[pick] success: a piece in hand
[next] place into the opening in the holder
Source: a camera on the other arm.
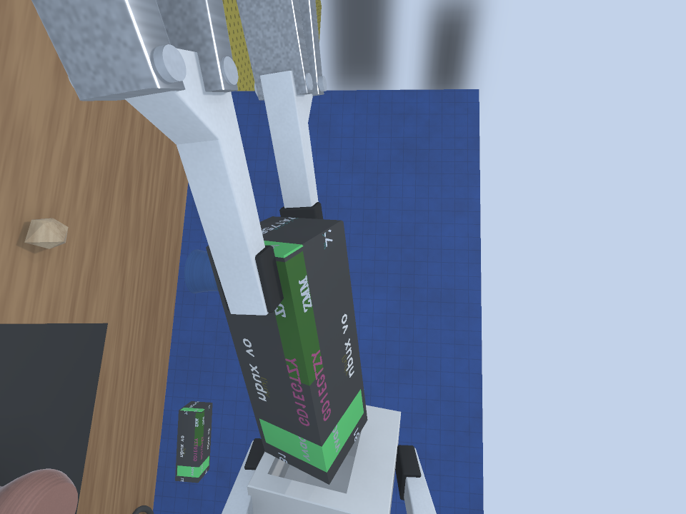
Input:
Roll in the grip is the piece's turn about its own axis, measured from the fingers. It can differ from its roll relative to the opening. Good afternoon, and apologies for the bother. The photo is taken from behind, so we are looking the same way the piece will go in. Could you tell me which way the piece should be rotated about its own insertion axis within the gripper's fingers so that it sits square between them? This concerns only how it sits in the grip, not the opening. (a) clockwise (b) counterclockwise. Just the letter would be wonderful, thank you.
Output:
b
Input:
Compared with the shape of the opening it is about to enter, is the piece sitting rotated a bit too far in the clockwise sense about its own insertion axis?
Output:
Yes
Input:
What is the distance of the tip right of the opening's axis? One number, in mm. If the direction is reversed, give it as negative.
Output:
-0.1
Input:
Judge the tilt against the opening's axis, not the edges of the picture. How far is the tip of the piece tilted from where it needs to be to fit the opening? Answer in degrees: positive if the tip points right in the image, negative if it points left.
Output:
+7.2°
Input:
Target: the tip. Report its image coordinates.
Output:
(317, 436)
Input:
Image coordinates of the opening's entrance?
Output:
(318, 448)
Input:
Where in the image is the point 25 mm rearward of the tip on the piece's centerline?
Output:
(307, 383)
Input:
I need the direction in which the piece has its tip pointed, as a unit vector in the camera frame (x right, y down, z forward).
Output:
[0.12, 0.92, 0.39]
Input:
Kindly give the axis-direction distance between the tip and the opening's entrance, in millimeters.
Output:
6.0
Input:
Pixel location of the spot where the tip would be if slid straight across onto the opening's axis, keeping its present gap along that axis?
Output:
(318, 436)
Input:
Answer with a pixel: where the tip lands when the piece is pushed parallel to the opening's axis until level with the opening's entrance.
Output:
(318, 447)
